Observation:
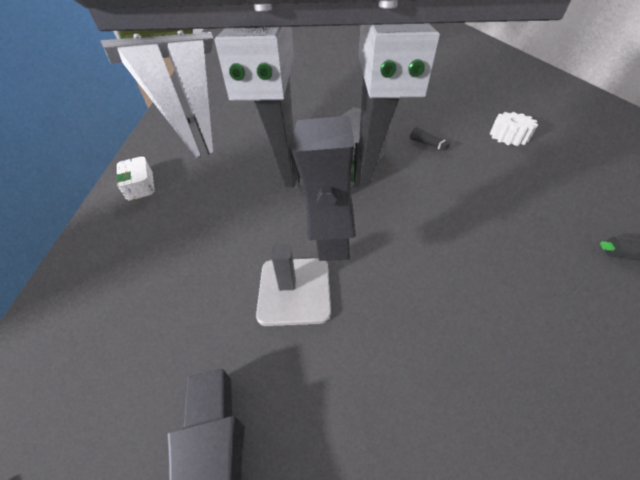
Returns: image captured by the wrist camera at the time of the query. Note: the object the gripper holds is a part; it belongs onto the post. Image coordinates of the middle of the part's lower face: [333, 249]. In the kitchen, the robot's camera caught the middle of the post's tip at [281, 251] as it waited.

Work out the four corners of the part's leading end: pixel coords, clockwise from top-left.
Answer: [319, 239], [348, 237], [350, 260], [318, 261]

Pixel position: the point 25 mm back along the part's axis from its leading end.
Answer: [331, 218]

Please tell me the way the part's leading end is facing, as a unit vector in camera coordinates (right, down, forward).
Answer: [0.10, 0.72, 0.69]

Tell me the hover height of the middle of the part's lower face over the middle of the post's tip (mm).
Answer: 3

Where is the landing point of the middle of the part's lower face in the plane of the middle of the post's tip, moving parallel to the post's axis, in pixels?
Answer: [333, 252]

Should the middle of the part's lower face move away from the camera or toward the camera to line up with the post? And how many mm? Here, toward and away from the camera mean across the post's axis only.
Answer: 5 mm away

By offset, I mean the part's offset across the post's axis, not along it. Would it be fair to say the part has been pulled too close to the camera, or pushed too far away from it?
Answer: pulled

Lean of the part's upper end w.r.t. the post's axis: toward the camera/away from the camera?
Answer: away

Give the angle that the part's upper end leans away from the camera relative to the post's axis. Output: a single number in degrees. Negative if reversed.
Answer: +3

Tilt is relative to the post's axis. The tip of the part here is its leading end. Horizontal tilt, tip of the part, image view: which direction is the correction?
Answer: Left

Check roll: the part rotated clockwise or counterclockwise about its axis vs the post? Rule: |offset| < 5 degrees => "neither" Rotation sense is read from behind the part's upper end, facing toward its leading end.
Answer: neither
